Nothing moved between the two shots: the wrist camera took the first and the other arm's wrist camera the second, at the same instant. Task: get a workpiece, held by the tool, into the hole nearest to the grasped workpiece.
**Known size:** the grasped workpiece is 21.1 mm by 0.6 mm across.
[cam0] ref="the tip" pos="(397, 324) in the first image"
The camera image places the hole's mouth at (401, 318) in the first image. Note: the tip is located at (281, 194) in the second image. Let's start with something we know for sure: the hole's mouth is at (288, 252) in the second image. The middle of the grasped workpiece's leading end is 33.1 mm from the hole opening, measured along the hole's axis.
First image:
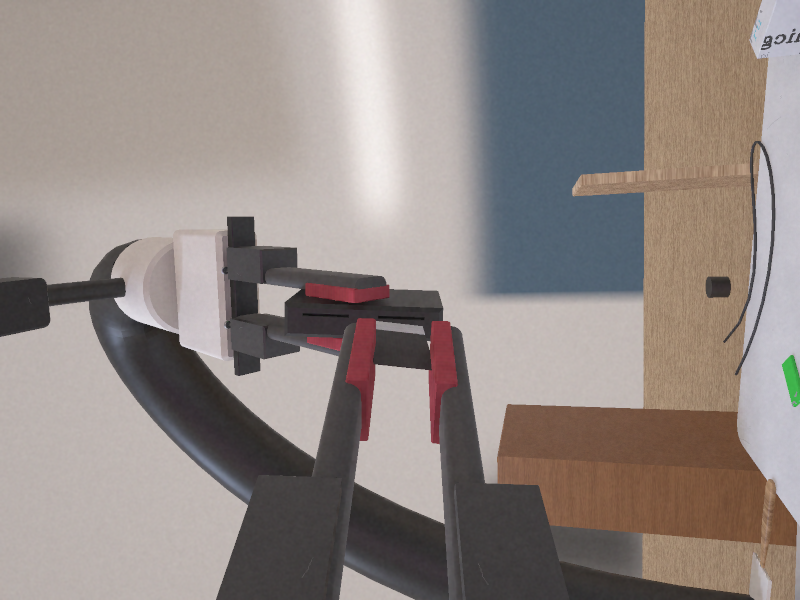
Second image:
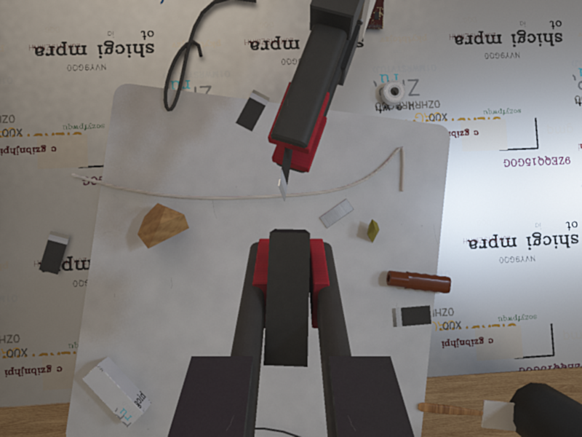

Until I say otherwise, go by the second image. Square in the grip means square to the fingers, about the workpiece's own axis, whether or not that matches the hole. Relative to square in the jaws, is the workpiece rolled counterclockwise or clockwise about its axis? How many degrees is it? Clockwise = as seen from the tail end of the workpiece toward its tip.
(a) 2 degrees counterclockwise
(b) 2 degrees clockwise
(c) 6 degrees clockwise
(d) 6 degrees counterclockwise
c

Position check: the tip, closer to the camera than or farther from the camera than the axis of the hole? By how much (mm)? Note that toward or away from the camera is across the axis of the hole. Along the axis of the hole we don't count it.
0.9 mm closer

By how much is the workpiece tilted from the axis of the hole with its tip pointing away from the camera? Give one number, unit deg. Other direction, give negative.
-5

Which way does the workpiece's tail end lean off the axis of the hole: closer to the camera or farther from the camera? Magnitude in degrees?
5 degrees farther

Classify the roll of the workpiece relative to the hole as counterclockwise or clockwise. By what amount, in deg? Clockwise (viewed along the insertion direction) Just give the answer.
6 degrees clockwise

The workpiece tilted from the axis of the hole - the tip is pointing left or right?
left

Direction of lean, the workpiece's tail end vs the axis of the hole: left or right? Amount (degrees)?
6 degrees right
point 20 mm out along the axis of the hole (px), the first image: (400, 327)
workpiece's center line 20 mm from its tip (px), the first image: (400, 341)
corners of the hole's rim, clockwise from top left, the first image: (378, 316), (424, 317), (424, 319), (378, 318)
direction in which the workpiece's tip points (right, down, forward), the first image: [-0.06, -0.28, 0.96]
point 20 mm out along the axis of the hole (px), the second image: (289, 217)
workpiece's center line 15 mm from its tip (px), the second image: (285, 170)
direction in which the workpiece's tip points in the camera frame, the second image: [-0.14, 0.93, -0.34]
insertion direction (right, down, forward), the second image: [-0.03, 0.96, -0.26]
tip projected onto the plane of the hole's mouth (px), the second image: (279, 252)
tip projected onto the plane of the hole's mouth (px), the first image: (399, 308)

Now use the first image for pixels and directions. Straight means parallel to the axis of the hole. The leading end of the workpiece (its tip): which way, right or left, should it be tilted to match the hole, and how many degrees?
Right, 5°

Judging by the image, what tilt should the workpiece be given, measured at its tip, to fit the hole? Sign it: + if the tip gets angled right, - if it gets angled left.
5°
